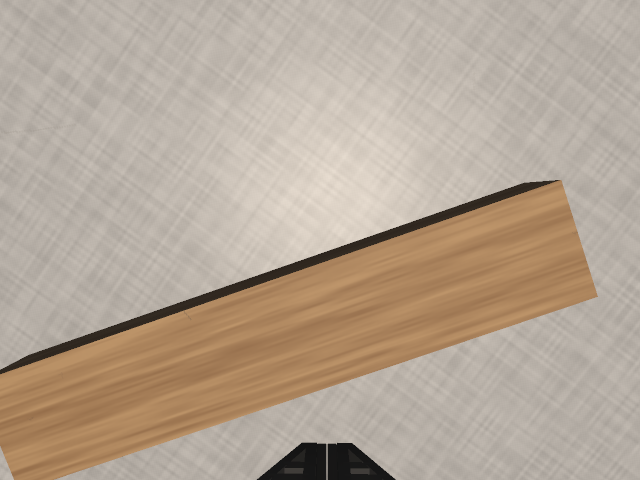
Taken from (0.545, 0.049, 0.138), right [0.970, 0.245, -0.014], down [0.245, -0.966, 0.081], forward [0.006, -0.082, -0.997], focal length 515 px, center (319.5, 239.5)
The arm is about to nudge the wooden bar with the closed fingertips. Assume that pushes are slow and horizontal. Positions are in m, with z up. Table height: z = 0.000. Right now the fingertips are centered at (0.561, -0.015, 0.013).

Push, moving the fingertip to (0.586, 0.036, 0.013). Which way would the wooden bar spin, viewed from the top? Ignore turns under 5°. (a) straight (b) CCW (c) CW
b
